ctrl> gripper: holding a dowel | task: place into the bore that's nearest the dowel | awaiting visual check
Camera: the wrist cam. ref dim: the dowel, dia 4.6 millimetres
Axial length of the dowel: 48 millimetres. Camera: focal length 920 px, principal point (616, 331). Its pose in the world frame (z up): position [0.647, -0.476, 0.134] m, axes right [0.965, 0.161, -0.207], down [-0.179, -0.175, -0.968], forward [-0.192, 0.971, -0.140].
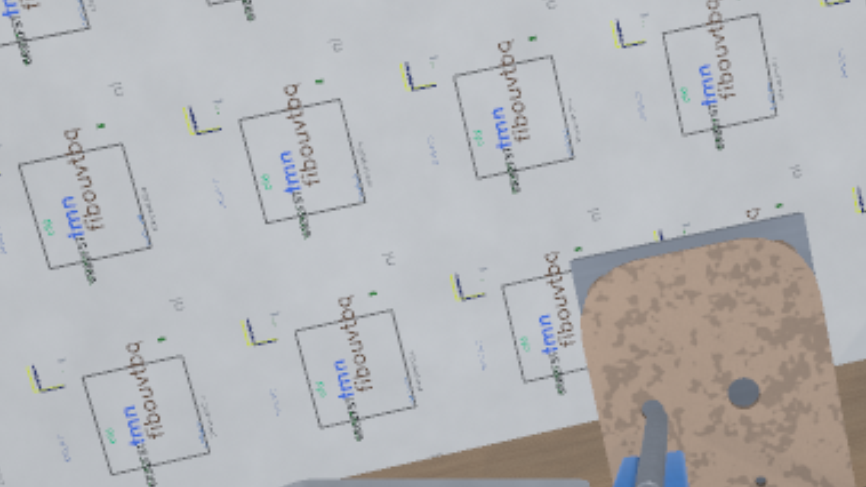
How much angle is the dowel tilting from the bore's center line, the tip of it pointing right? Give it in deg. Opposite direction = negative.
0
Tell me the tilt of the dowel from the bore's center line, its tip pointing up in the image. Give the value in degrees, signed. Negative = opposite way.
0
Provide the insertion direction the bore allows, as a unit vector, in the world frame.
[-0.09, 1.00, 0.00]
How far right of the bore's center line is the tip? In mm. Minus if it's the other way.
1
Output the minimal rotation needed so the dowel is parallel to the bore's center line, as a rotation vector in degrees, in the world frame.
[0, 0, 0]
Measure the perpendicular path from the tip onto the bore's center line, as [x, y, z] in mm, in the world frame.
[-1.3, -0.1, 0.0]
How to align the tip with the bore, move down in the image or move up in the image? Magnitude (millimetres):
0 mm
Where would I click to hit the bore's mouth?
(652, 410)
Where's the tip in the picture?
(657, 419)
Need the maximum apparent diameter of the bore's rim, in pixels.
23 px
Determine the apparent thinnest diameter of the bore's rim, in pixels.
22 px
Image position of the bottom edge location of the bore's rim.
(652, 421)
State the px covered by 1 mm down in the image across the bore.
4.5
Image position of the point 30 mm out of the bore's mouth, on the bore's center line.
(646, 450)
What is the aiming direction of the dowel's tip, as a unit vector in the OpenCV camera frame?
[0.07, -0.16, 0.98]
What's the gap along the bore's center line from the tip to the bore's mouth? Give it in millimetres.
Can't tell exactly when looking along the axis: about 3 to 24 mm. A side view would settle it.
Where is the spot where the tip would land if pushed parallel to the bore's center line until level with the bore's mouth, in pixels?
(658, 409)
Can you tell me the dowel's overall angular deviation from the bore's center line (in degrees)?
0°
